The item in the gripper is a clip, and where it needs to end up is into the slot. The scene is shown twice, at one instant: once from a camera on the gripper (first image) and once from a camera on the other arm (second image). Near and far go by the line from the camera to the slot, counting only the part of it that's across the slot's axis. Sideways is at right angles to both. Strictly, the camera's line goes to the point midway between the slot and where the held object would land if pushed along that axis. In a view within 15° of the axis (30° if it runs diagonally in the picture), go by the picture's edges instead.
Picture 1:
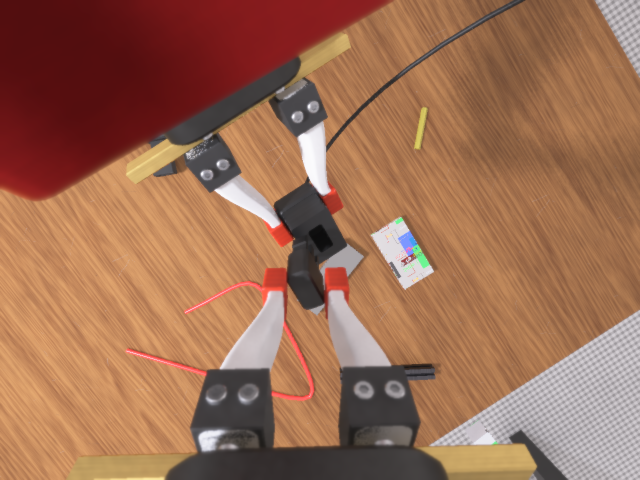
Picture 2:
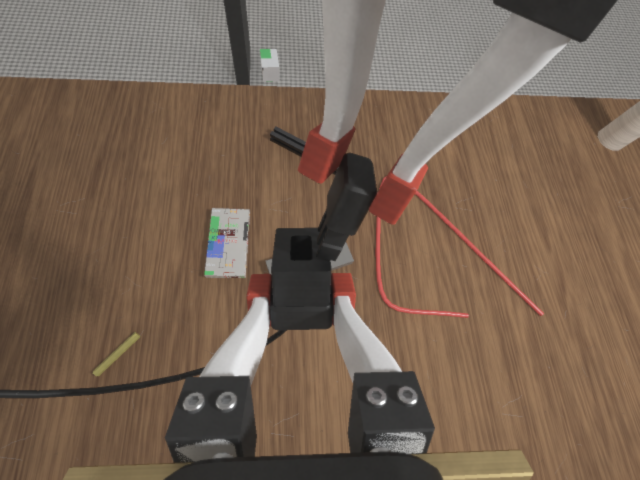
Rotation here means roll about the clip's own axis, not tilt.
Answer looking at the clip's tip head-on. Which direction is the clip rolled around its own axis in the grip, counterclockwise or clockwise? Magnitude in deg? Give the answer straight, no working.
clockwise, 24°
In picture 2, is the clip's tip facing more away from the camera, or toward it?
away
